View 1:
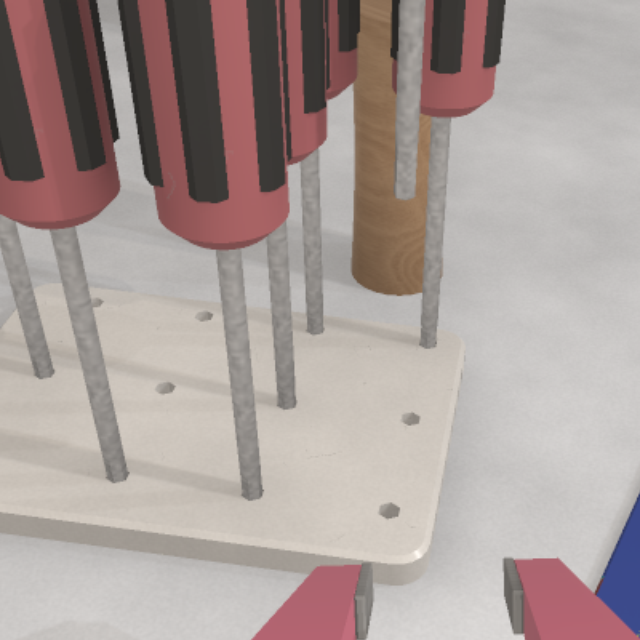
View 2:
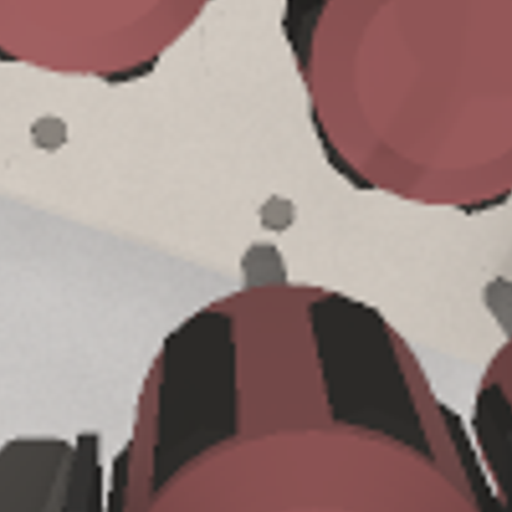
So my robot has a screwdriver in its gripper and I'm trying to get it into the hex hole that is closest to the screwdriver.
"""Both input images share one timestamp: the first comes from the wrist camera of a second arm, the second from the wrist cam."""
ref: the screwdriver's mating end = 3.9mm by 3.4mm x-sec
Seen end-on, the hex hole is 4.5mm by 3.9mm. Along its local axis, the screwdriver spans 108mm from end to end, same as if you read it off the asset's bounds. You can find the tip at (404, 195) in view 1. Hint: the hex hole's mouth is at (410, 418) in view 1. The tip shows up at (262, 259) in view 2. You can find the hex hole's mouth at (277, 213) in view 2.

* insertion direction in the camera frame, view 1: [-0.06, 0.75, 0.66]

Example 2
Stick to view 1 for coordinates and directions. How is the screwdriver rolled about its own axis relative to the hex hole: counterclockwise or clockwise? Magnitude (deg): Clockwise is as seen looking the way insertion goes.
Unclear from this view: somewhere between 15° counterclockwise and 47° counterclockwise. I'd look again from closer, or from another side.
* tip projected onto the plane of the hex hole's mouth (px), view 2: (251, 182)
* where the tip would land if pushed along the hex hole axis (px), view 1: (396, 429)

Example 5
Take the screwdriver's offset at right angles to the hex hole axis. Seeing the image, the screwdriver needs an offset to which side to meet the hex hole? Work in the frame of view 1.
The right

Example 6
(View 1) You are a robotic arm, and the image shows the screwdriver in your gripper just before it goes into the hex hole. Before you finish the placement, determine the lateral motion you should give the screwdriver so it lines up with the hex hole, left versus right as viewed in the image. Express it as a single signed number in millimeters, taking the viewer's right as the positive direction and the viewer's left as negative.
+3 mm
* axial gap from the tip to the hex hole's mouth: 54 mm
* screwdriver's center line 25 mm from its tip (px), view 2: (269, 312)
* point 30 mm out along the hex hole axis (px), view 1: (416, 300)

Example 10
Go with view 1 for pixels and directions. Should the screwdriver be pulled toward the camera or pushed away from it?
pushed
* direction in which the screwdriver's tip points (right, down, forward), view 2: [0.00, -0.27, 0.96]
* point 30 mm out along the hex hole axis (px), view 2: (285, 256)

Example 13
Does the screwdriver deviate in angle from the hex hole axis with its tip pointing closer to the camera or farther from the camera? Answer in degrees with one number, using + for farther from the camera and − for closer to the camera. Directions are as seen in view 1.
0
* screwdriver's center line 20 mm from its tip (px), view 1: (409, 82)
